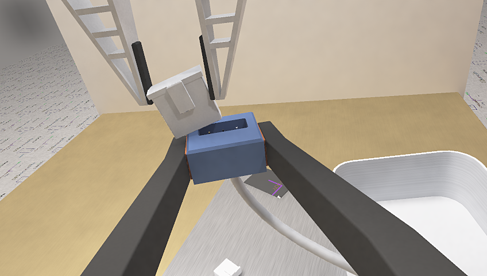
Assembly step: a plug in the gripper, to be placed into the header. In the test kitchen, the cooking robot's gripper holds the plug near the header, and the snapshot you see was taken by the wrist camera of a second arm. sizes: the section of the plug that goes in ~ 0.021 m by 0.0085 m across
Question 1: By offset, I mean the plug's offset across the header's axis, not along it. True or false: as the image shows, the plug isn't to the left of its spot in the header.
False

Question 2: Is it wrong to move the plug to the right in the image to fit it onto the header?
No

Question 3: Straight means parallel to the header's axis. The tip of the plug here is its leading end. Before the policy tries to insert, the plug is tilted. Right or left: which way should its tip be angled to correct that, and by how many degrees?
Left, 15 degrees

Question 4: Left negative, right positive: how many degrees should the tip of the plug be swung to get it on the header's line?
-15°

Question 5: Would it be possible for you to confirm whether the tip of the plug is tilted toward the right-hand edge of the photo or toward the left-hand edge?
It is tilted toward the right-hand edge.

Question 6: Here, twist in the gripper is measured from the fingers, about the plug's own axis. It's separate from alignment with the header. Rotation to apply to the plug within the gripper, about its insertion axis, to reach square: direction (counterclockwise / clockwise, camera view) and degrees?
clockwise, 17°
